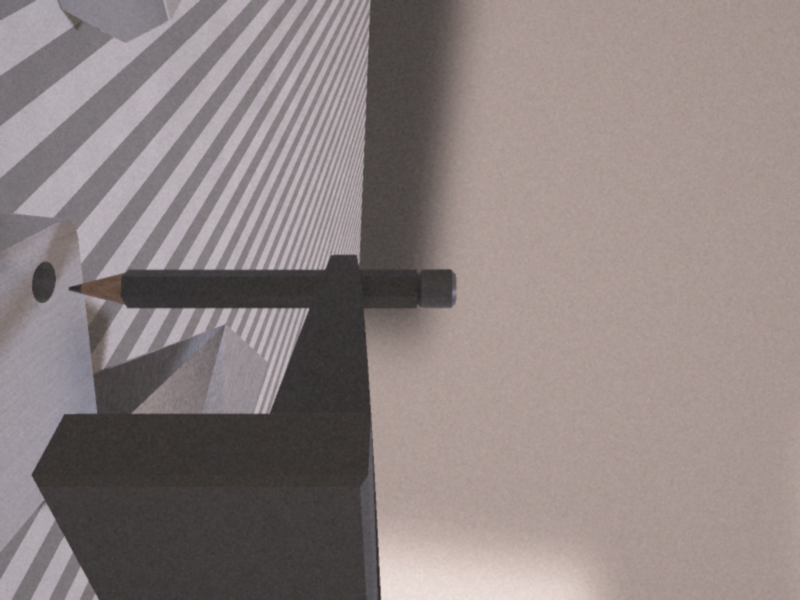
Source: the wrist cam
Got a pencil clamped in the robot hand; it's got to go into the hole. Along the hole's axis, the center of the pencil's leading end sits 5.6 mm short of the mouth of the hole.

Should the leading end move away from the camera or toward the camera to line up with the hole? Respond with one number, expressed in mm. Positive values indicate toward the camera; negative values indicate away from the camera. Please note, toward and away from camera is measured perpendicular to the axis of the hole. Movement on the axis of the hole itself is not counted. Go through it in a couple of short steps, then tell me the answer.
Leading end at x=69, y=288, hole at x=44, y=282
Gap along the axis ≈ 5.6 mm
Pushed straight in, it lands at x=45, y=286
Its miss has a component of 1.9 px away from the camera
Scale that way ≈ 2.4 px/mm
Offset = 1.9 / 2.4 = 0.8 mm
Final answer: 0.8

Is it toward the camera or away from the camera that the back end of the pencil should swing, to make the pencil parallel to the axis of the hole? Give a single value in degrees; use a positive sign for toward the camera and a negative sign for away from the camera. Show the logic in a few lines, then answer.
If it were straight, the pencil would be seen about 62° from end-on
It's seen about 63° from end-on
Its back end leans 63 - 62 = 1° away from the camera, so its leading end points toward the camera
Final answer: 1

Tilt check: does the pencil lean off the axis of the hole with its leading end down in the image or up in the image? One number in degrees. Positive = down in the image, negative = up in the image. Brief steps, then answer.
Leading end at x=69, y=288
50 mm back along its center line: x=283, y=288
If it were straight, that would be at x=280, y=312
The difference has a component of 23.9 px up in the image
At about 4.29 px/mm, that's 23.9 / 4.29 = 5.6 mm
Its back end leans asin(5.6 / 50) = 6° that way, so its leading end points down in the image
Final answer: 6
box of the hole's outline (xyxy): [31, 261, 55, 303]
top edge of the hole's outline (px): x=46, y=261
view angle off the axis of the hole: 60°
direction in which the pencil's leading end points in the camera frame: [-1.00, 0.00, 0.00]
